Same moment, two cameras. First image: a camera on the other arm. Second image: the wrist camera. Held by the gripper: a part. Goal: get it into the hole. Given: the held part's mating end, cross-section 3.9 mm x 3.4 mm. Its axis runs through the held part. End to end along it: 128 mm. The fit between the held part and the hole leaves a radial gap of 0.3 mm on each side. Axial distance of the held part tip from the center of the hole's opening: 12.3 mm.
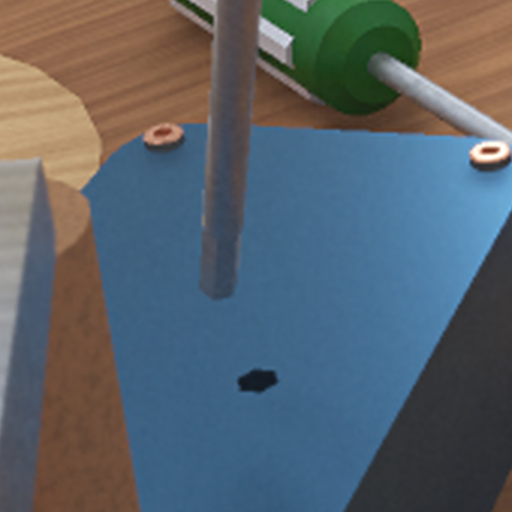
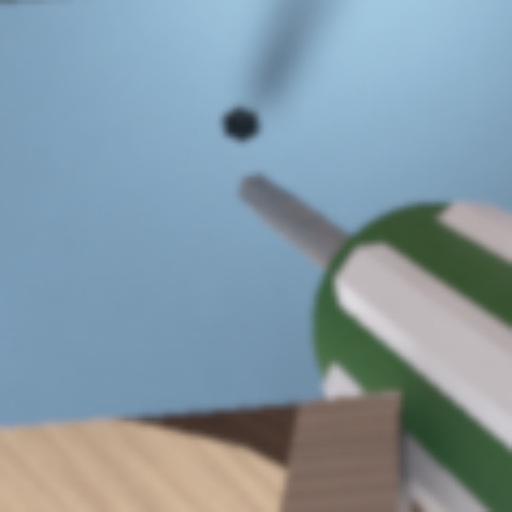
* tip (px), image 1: [218, 286]
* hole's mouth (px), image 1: [257, 380]
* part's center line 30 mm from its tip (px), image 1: [232, 83]
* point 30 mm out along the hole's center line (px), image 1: [211, 116]
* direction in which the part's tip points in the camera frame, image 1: [-0.12, 0.64, 0.76]
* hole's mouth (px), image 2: [241, 124]
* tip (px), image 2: [255, 190]
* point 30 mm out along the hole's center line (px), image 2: [220, 269]
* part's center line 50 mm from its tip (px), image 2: [369, 276]
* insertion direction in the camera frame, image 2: [-0.08, -0.56, 0.82]
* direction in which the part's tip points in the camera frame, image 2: [-0.34, -0.22, 0.91]
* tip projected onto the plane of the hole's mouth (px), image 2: [261, 135]
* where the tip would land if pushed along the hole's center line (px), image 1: [236, 390]

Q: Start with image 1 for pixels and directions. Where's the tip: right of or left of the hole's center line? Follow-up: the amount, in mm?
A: left, 2.2 mm

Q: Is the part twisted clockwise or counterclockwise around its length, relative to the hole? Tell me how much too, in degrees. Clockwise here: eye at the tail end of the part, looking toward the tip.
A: Unclear from this view: somewhere between 40° clockwise and 11° clockwise. I'd look again from closer, or from another side.

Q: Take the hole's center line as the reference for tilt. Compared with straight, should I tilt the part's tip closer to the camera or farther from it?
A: Closer to the camera.

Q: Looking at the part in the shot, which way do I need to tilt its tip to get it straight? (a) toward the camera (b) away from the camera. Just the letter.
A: a

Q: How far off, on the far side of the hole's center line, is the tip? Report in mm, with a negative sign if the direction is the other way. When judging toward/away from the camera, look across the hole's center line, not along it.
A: -1.1

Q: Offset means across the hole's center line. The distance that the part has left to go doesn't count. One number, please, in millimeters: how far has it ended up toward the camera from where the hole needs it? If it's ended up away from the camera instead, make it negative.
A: +1.1 mm

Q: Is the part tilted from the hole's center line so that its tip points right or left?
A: left
